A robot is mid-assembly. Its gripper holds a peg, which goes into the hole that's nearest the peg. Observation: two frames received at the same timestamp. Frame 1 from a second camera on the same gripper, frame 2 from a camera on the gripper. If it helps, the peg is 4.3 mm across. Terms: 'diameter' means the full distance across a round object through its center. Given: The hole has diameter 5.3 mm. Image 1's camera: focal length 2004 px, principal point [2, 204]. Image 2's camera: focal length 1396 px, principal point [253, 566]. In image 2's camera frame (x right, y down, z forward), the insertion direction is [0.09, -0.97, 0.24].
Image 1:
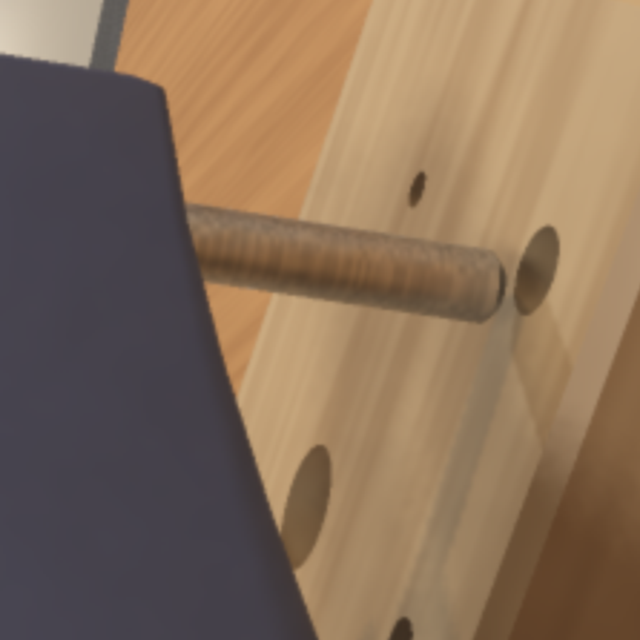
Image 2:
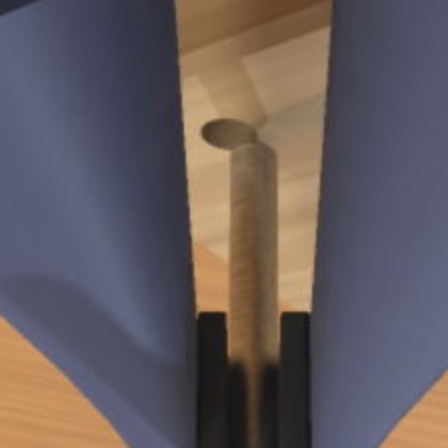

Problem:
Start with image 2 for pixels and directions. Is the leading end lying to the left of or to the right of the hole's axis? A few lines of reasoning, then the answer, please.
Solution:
Leading end at [253, 150], hole at [229, 135]
Gap along the axis ≈ 1.3 mm
Pushed straight in, it lands at [255, 137]
Its miss has a component of 25.7 px to the right
Scale that way ≈ 11.16 px/mm
Offset = 25.7 / 11.16 = 2.3 mm
Answer: right

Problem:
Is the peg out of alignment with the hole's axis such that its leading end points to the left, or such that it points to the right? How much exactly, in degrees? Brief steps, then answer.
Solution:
Leading end at [253, 150]
20 mm back along its center line: [253, 351]
If it were straight, that would be at [233, 360]
The difference has a component of 19.1 px to the right
At about 11.72 px/mm, that's 19.1 / 11.72 = 1.6 mm
Its rear end leans asin(1.6 / 20) = 5° that way, so its leading end points to the left
Answer: 5 deg left

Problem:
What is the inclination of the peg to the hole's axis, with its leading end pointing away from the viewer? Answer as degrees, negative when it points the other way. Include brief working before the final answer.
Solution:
Leading end at [253, 150]
20 mm back along its center line: [253, 351]
If it were straight, that would be at [233, 360]
The difference has a component of 8.8 px toward the viewer
At about 4.52 px/mm, that's 8.8 / 4.52 = 1.9 mm
Its rear end leans asin(1.9 / 20) = 5° that way, so its leading end points away from the viewer
Answer: 5

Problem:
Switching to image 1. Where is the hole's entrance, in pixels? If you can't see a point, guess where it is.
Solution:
[536, 270]

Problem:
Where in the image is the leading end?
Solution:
[495, 288]

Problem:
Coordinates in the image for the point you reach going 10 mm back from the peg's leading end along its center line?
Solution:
[326, 262]

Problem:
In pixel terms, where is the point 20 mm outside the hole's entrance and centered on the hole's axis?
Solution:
[199, 171]

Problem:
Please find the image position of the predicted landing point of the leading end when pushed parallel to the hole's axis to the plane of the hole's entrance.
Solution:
[516, 294]

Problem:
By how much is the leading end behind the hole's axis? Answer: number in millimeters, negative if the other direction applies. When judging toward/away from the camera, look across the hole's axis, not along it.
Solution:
1.6
